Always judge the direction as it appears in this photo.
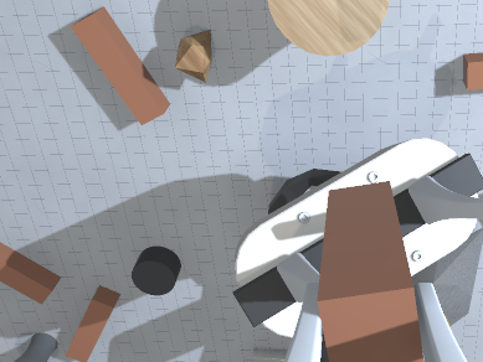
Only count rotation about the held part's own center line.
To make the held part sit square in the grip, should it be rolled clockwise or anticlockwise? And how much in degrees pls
Clockwise, 9.2°
